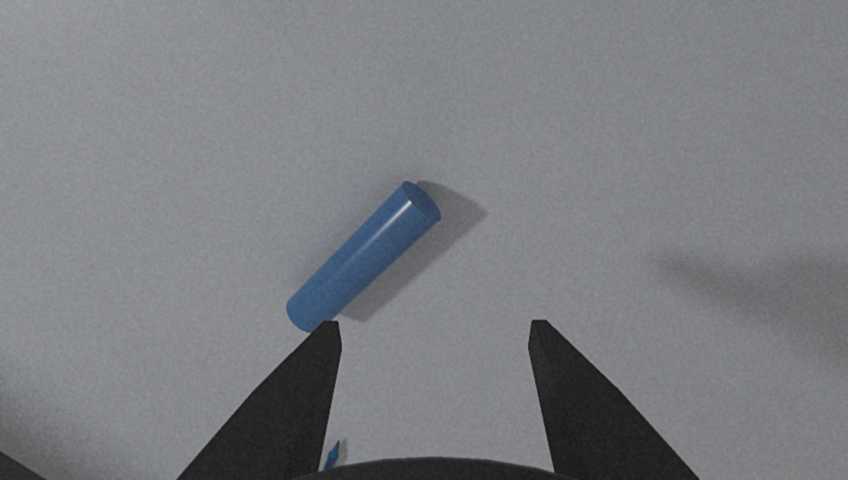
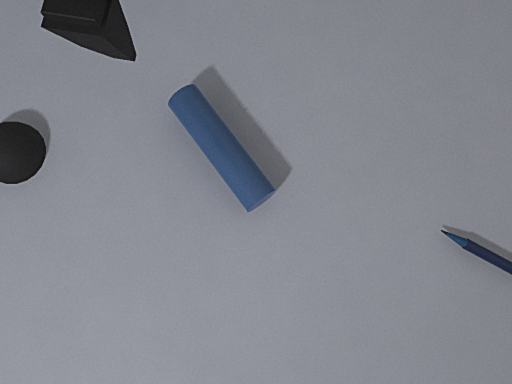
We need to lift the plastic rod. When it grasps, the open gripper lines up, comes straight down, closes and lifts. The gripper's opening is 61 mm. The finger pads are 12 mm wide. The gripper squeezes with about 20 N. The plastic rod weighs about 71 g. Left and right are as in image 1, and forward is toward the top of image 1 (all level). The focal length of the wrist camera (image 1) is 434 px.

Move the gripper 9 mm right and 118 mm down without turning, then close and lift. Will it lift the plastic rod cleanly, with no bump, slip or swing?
No.
